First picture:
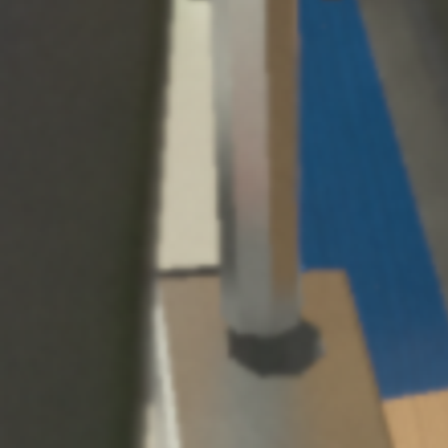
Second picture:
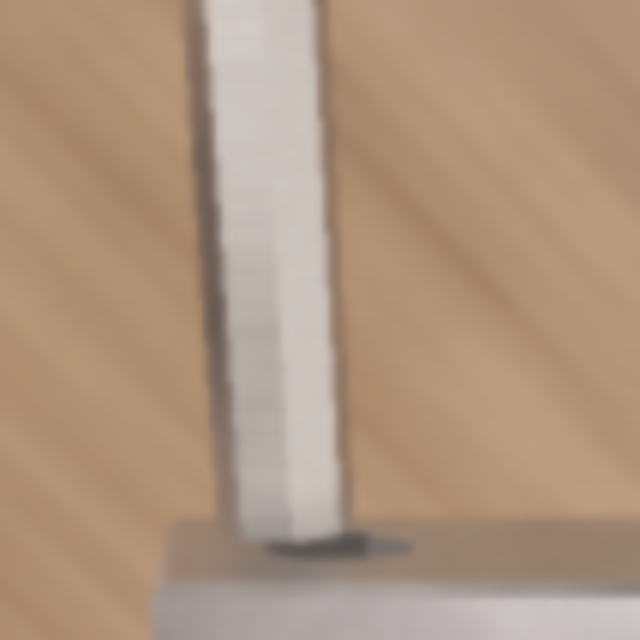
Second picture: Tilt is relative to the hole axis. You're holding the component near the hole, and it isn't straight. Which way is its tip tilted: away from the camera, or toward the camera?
away

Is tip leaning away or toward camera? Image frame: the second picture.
away

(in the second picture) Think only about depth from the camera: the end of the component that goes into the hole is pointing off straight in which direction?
Away from the camera

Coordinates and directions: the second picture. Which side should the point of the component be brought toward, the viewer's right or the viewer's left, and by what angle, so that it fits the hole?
The viewer's left, 3.2°

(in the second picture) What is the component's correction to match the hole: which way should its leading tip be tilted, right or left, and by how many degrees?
Left, 3.2 degrees

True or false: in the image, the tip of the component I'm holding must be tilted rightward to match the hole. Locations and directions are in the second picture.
False

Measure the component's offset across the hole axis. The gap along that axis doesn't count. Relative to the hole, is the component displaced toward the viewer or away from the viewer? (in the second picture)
Toward the viewer

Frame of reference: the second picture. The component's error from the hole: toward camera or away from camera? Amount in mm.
Toward camera, 0.9 mm.

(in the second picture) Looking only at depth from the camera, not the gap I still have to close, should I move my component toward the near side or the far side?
Toward the far side.

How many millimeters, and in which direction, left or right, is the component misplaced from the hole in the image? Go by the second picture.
3.4 mm, left
